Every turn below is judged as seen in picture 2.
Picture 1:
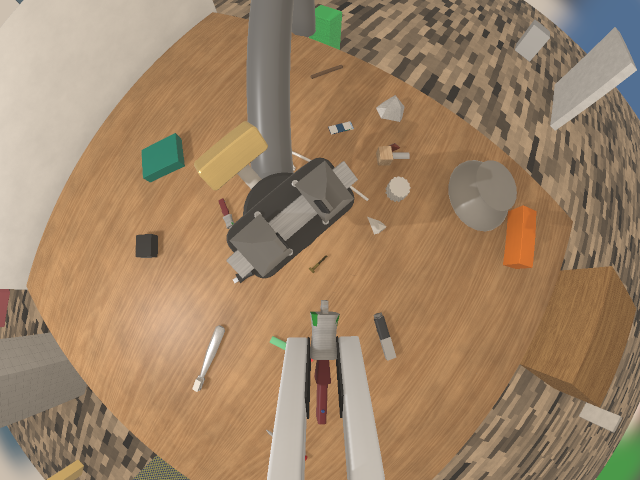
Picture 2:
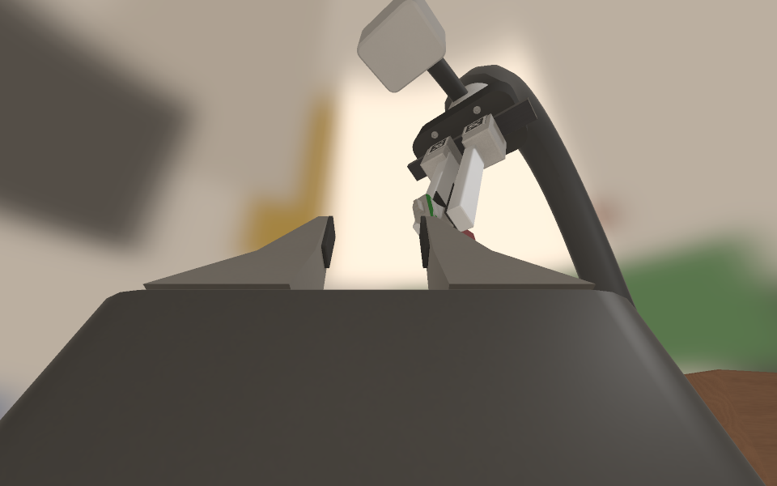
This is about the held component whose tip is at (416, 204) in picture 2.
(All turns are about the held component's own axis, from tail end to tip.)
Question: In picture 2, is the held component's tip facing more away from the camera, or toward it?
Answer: Toward

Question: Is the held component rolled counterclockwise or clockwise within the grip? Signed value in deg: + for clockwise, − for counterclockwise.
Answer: -7.0
